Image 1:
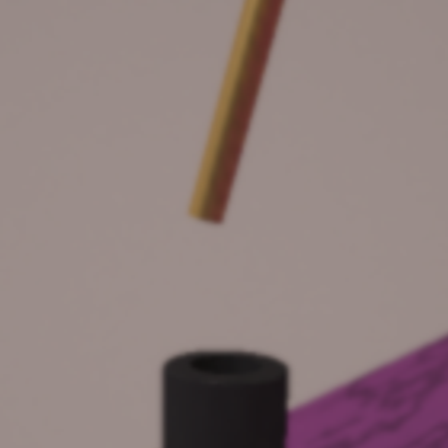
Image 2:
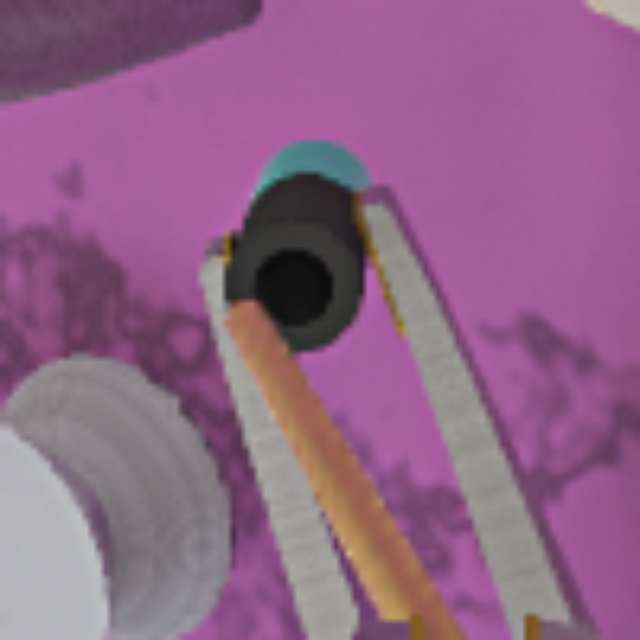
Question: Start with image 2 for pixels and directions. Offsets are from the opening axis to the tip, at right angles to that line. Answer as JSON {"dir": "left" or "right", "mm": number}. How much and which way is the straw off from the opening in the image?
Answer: {"dir": "left", "mm": 4.9}
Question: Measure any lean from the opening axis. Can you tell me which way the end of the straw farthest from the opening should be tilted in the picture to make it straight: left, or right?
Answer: Left
